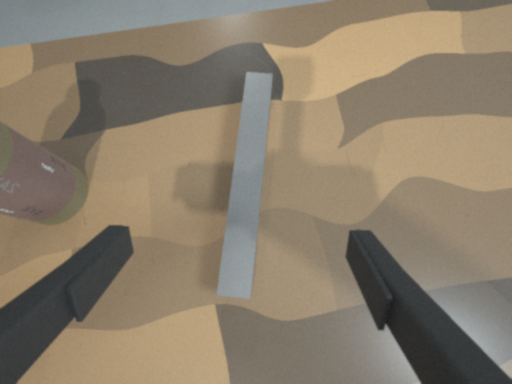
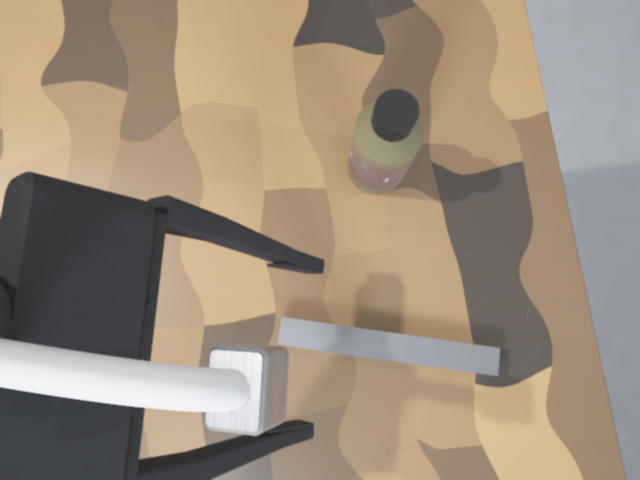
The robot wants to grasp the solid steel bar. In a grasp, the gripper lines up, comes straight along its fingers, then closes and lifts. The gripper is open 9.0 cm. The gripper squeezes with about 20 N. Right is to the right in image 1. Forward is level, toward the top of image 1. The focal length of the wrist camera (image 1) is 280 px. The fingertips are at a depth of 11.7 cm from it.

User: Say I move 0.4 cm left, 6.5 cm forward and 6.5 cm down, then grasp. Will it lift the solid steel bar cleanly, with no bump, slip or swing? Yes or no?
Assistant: Yes

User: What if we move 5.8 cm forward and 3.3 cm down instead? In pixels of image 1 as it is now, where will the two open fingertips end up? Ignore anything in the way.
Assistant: (169, 149) and (321, 151)

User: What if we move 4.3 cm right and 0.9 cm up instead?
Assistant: (231, 235) and (467, 240)

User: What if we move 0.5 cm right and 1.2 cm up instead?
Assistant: (130, 234) and (369, 239)

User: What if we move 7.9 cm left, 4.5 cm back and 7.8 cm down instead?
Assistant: (54, 327) and (193, 331)

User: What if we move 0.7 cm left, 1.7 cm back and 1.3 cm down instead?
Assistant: (122, 282) and (325, 287)

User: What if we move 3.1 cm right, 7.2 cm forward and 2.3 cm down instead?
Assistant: (220, 119) and (377, 120)
